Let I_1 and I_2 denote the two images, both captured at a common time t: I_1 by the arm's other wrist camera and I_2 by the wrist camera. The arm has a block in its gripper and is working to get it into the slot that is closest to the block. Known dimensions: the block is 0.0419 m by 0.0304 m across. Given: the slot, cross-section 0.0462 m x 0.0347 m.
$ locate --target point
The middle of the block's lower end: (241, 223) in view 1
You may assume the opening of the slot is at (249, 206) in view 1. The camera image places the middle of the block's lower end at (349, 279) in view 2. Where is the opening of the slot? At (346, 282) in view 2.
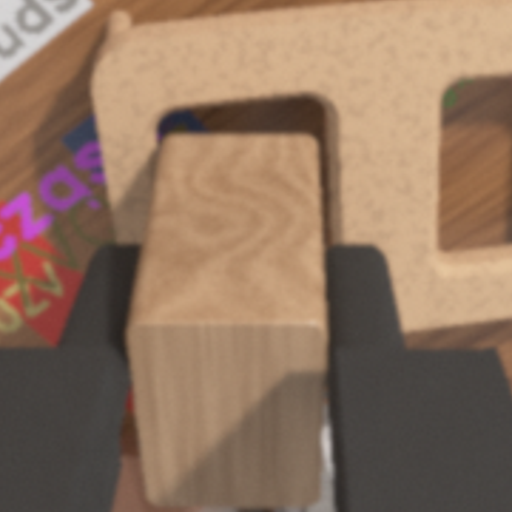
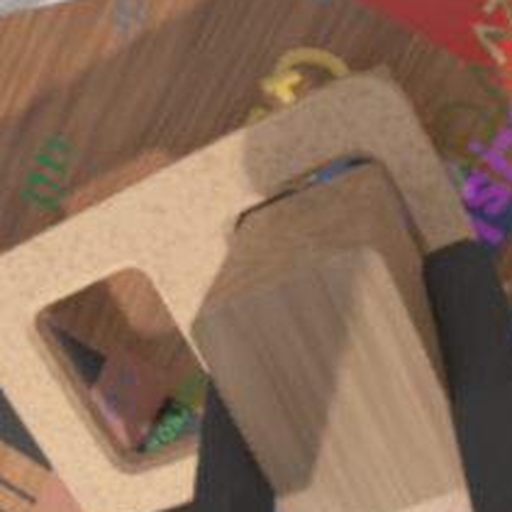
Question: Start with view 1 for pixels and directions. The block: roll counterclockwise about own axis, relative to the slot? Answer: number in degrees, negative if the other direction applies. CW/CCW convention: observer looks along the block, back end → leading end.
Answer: -3.1
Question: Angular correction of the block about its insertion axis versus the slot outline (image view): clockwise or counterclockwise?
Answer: counterclockwise
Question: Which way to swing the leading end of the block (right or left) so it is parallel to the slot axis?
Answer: Left
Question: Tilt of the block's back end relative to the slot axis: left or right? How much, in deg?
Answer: 7.4° left
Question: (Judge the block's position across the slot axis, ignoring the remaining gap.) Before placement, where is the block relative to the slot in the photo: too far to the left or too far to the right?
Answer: It's too far to the left.
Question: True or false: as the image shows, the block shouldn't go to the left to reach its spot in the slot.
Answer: True
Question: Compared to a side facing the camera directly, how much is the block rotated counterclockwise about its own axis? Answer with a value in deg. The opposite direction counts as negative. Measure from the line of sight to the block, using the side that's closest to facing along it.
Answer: 4.1
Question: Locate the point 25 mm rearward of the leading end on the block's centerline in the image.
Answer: (236, 298)
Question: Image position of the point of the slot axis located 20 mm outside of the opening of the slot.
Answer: (259, 262)
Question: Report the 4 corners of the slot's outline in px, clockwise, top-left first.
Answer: (152, 117), (328, 97), (335, 286), (177, 305)
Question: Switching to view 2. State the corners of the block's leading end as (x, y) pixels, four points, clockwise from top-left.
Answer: (238, 218), (375, 158), (456, 338), (324, 390)
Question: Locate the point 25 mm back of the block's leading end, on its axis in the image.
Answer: (345, 324)
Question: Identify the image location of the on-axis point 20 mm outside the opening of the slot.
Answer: (330, 322)
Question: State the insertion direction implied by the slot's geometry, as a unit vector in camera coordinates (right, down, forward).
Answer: [0.20, -0.32, 0.93]
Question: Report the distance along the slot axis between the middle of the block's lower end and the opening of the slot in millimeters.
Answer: 4 mm
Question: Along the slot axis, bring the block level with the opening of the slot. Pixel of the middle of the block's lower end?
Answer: (351, 272)
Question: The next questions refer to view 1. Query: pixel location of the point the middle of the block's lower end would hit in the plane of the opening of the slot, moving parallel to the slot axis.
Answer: (239, 213)
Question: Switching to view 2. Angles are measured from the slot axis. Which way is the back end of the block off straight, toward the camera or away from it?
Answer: Toward the camera, by 5.5°.
